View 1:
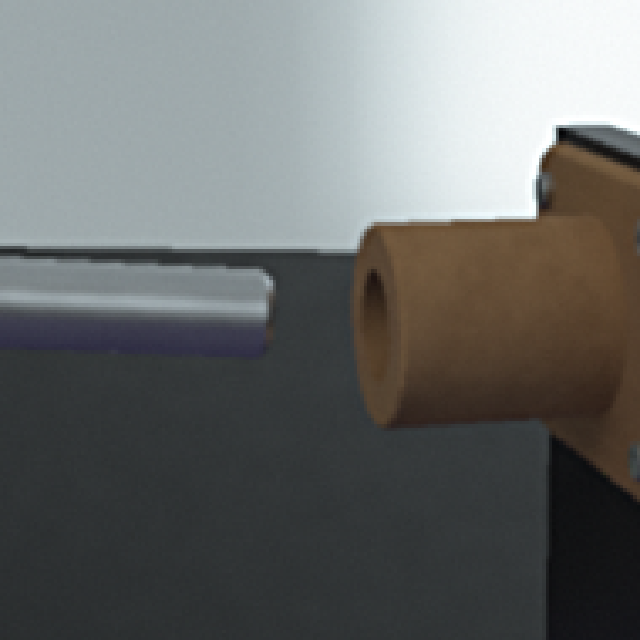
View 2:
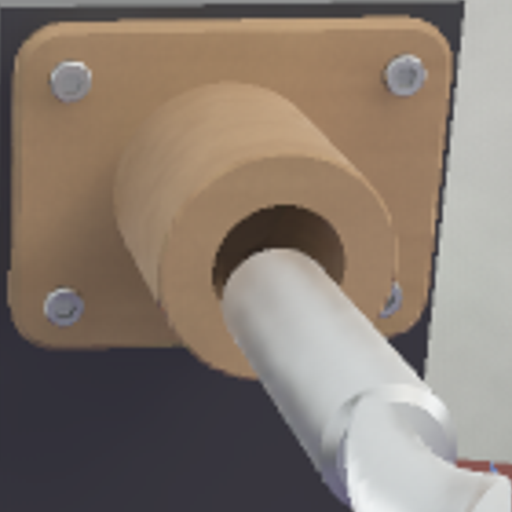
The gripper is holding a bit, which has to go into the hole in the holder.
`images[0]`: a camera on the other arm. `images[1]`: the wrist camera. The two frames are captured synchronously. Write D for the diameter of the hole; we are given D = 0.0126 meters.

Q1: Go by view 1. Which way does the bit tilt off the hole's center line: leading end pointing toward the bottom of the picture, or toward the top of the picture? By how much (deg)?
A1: 5° down
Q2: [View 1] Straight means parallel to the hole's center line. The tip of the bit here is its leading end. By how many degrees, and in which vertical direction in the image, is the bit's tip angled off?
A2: 5° down
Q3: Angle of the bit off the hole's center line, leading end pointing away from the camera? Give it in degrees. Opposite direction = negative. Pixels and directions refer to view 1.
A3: -1
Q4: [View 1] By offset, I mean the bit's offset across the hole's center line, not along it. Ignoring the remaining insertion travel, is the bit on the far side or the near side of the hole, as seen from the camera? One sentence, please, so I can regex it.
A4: It is on the far side.
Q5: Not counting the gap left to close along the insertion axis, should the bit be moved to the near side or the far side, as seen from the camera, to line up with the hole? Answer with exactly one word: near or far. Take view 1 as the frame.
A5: near
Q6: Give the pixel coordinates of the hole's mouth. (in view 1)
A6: (375, 326)
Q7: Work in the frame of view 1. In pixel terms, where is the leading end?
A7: (268, 314)
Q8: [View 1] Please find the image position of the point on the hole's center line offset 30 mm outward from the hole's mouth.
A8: (102, 340)
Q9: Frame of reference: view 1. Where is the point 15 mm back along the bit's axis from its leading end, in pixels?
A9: (131, 308)
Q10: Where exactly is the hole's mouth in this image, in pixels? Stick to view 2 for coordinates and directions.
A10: (278, 269)
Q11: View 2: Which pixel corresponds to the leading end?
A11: (274, 299)
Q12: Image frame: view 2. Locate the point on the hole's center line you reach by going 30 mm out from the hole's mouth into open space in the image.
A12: (368, 394)
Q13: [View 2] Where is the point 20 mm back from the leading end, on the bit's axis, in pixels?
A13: (325, 367)
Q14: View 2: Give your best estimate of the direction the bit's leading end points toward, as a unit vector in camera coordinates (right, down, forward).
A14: [-0.05, -0.33, 0.94]
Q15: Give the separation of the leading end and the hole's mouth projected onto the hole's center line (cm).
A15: 1.14
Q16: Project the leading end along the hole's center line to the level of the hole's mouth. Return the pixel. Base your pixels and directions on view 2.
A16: (245, 257)
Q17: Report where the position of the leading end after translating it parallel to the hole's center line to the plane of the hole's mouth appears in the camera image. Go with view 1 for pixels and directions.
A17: (368, 309)
